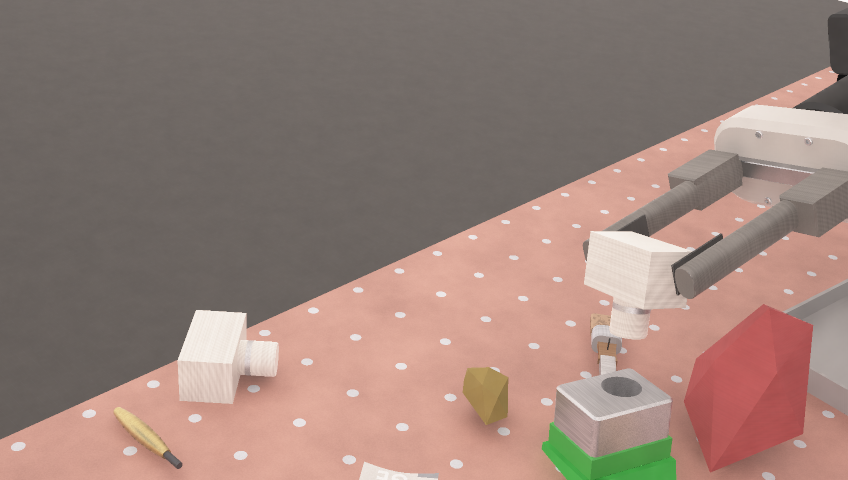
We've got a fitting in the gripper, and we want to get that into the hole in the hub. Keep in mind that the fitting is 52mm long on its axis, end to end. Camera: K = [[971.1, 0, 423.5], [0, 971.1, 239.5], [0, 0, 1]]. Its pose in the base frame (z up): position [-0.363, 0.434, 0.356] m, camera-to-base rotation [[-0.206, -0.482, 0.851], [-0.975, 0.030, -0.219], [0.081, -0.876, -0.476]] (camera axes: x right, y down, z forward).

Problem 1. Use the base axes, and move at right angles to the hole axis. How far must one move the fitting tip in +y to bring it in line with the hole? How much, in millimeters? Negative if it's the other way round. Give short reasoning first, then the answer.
Move right ≈ -0.5 mm, along [-0.43, -0.90, 0.09]
Move away from the camera ≈ -14.9 mm, along [0.89, -0.44, -0.11]
y: -0.5 × -0.9 + -14.9 × -0.44 = 7.0 mm
=> 7.0
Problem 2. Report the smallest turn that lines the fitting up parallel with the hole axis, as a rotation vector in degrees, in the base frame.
[-6, -9, 1]
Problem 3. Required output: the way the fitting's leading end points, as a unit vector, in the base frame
[-0.29, 0.08, -0.95]
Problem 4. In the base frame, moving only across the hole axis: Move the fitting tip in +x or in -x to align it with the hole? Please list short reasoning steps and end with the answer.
Move right ≈ -0.5 mm, along [-0.43, -0.90, 0.09]
Move away from the camera ≈ -14.9 mm, along [0.89, -0.44, -0.11]
x: -0.5 × -0.43 + -14.9 × 0.89 = -13.0 mm
=> -x
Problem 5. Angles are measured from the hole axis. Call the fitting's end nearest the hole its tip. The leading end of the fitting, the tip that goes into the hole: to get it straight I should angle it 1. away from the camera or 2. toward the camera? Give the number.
1
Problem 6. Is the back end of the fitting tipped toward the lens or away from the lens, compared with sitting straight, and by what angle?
Away from the lens, 11°
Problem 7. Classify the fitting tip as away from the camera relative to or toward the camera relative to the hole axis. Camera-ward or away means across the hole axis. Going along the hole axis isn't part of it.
away
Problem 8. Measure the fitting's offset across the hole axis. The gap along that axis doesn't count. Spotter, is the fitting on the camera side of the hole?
No
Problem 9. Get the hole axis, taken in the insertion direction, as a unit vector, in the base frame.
[-0.14, -0.03, -0.99]
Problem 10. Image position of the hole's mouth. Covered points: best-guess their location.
(621, 386)
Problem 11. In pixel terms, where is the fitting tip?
(627, 334)
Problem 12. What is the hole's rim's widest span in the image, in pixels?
41 px
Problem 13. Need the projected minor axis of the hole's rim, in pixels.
20 px
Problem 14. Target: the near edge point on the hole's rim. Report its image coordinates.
(620, 396)
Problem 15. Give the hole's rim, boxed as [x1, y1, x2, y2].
[600, 376, 642, 397]
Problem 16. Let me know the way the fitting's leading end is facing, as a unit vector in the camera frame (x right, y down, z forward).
[-0.09, 0.98, 0.19]
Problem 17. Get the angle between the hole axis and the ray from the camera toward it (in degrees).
61 degrees
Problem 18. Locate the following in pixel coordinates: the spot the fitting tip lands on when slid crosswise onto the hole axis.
(625, 346)
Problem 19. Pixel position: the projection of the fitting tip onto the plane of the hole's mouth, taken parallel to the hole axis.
(623, 373)
